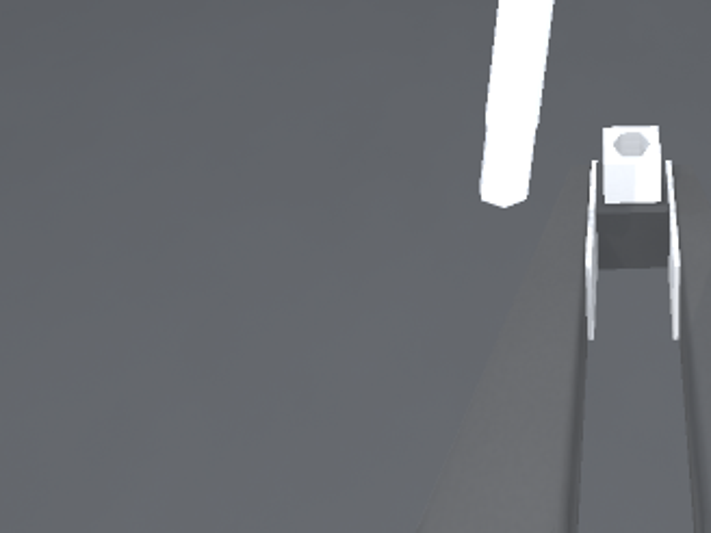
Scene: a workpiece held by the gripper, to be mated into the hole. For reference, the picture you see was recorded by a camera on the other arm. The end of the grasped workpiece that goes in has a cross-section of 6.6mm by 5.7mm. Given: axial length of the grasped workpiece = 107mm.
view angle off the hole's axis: 48 degrees
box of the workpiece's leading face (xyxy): [479, 180, 526, 209]

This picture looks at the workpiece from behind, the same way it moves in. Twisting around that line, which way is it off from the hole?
Clockwise.

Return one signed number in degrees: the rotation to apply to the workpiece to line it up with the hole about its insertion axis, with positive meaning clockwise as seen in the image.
-19
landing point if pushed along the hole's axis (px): (513, 301)
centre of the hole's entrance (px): (631, 144)
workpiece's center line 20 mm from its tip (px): (520, 47)

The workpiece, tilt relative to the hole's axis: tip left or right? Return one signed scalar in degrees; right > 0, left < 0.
-10

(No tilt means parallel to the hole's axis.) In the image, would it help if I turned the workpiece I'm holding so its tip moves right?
Yes
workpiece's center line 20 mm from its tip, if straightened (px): (490, 65)

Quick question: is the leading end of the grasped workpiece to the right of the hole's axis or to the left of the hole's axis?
left

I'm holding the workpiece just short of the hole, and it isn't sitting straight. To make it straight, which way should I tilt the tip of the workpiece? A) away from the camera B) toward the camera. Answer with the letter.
A

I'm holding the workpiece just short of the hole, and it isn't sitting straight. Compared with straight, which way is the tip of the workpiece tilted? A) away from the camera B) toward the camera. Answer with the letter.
B
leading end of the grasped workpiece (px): (502, 194)

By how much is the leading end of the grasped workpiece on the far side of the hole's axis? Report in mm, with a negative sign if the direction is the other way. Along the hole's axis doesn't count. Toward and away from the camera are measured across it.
-28.5
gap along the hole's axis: 19.6 mm
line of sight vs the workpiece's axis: 57 degrees
